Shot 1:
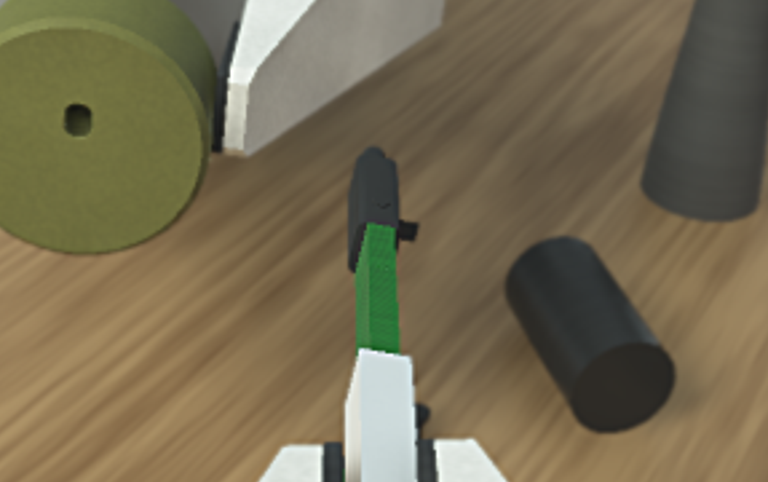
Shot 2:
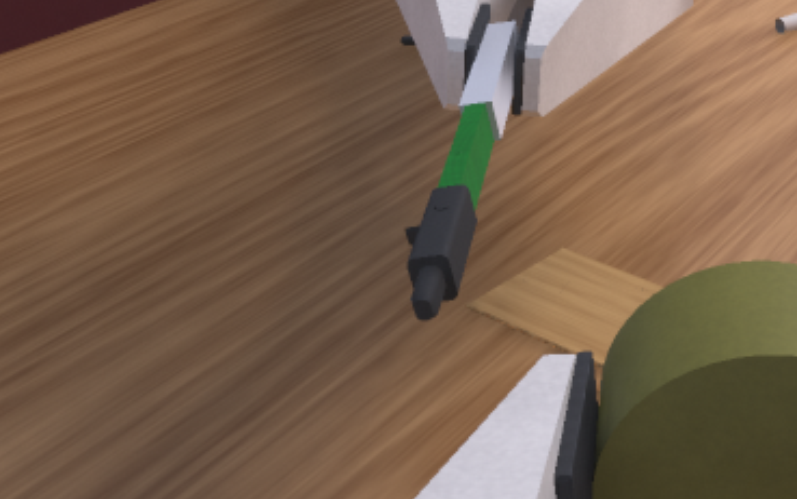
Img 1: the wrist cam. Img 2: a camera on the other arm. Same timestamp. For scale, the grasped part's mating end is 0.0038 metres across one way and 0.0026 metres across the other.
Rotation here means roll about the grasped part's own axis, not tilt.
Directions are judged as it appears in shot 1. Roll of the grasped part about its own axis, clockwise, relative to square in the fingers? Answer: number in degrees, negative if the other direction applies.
14

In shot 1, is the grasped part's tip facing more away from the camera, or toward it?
away
